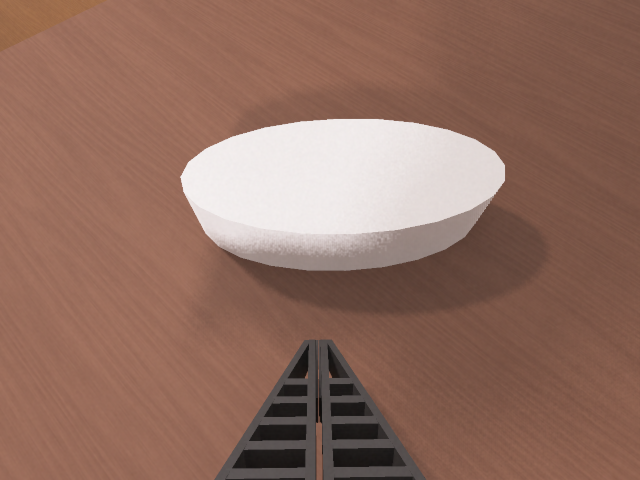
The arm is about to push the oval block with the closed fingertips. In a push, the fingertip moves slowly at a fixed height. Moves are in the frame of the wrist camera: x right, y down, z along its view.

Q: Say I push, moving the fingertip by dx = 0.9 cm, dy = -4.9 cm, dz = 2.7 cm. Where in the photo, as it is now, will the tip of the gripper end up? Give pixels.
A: (340, 213)

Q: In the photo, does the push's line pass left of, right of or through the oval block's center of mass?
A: Through it

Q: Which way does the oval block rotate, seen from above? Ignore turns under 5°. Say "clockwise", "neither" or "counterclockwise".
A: neither
